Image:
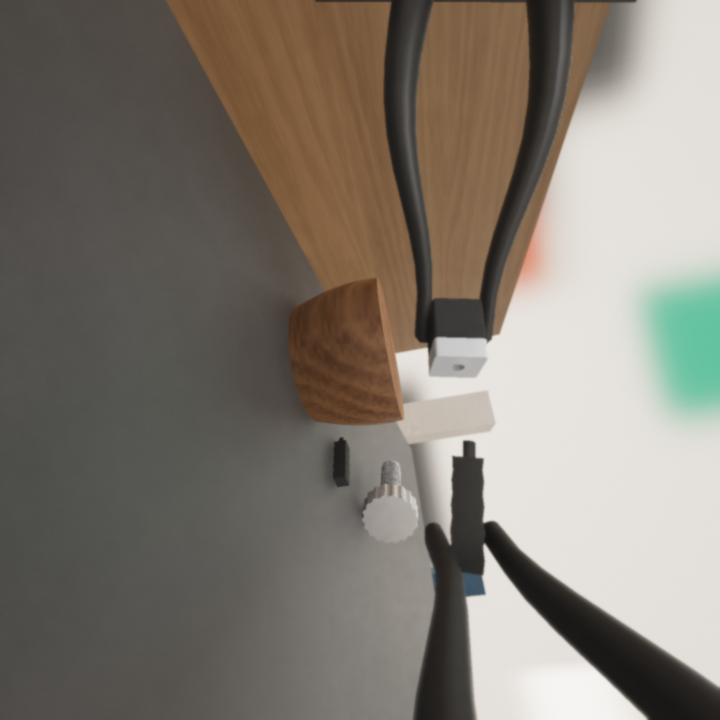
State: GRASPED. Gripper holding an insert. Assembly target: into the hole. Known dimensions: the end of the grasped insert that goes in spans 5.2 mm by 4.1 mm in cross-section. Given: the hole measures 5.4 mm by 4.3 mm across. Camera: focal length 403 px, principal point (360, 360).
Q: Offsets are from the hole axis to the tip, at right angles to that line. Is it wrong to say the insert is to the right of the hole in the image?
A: No
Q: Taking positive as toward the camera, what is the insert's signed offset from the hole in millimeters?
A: +5.3 mm
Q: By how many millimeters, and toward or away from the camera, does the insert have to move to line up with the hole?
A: 5.3 mm away from the camera.
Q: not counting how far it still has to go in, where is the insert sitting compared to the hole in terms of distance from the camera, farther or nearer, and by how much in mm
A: nearer, 5.3 mm
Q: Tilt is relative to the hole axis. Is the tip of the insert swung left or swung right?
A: It's swung right.
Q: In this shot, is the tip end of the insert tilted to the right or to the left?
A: It's tilted to the right.
